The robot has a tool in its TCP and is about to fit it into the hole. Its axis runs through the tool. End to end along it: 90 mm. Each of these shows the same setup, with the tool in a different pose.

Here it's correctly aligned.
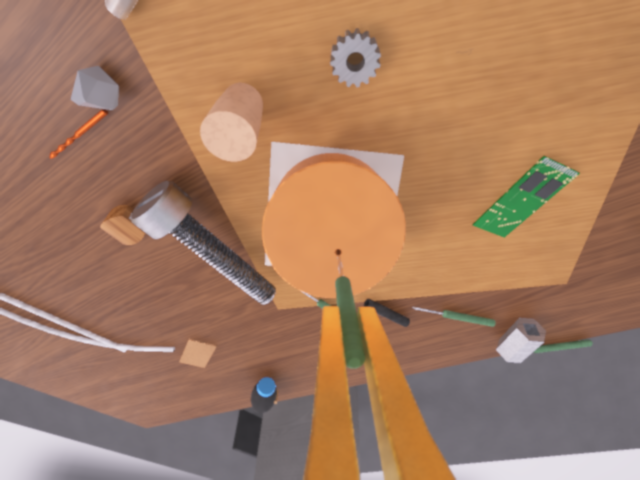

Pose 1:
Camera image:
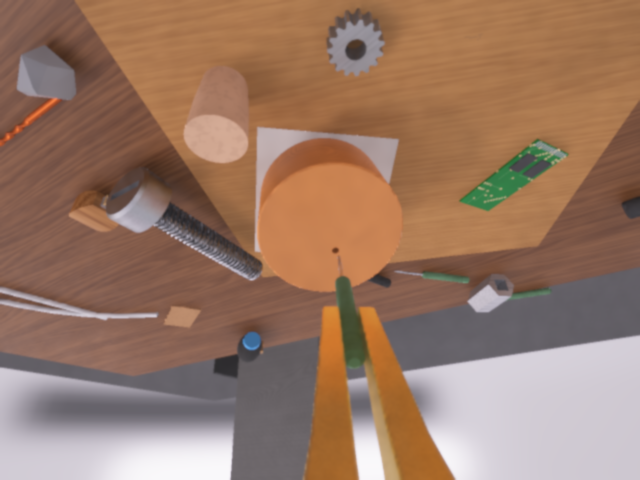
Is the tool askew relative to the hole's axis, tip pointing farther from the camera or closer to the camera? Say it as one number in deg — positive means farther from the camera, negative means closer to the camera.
13
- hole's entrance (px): [335, 250]
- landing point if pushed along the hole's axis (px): [337, 252]

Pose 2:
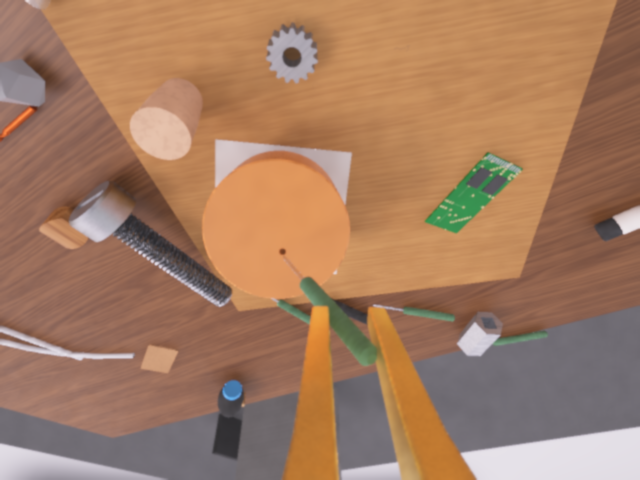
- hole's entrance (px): [282, 251]
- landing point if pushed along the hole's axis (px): [283, 251]

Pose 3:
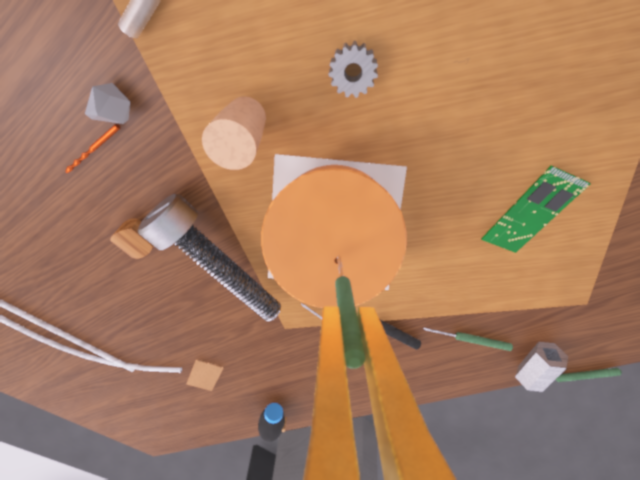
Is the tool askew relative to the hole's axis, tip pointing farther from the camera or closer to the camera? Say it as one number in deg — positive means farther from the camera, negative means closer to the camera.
-5
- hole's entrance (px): [337, 260]
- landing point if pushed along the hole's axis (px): [338, 255]

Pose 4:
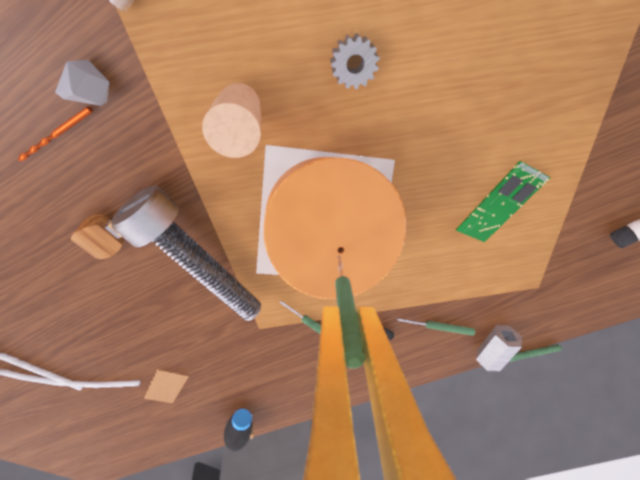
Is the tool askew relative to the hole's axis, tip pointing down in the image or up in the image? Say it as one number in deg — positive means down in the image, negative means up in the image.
-6
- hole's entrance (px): [340, 250]
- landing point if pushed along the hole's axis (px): [337, 254]

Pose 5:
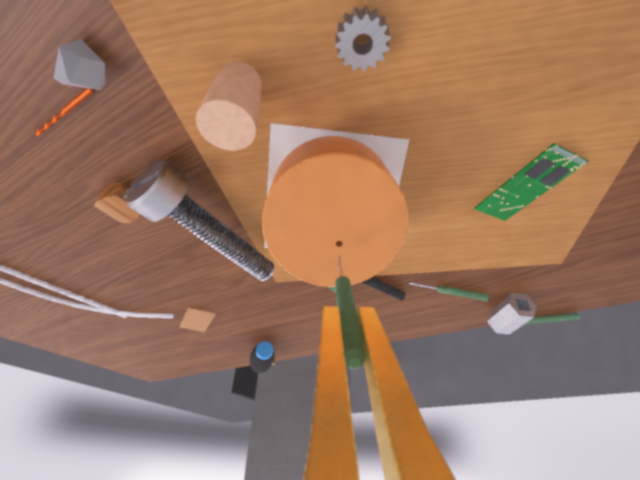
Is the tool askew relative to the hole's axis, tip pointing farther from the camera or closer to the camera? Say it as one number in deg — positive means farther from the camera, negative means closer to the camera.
7
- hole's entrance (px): [339, 243]
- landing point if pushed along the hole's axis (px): [338, 250]

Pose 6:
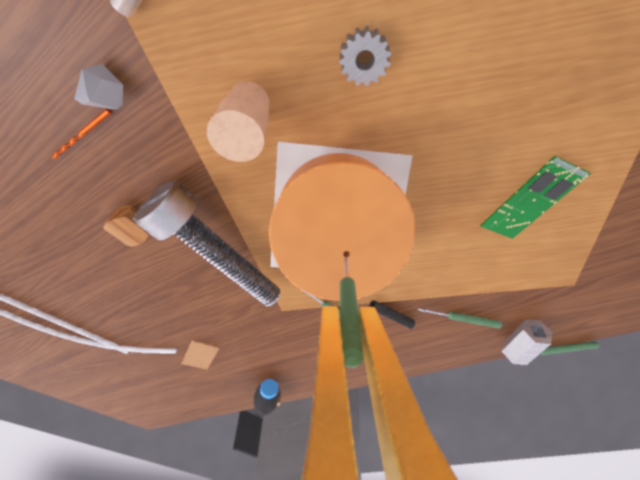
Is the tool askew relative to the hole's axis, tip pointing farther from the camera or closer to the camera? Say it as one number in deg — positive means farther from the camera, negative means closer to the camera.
2
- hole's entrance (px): [346, 254]
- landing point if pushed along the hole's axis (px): [345, 256]

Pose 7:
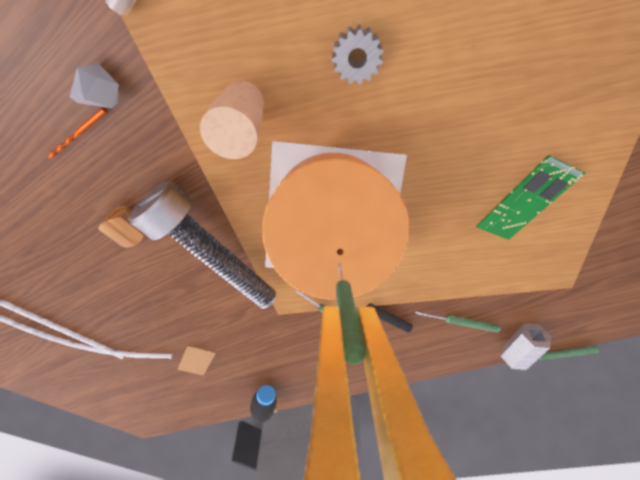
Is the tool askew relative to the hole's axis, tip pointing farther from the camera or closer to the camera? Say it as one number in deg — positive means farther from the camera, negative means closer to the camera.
2
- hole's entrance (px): [340, 252]
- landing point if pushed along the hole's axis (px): [339, 262]
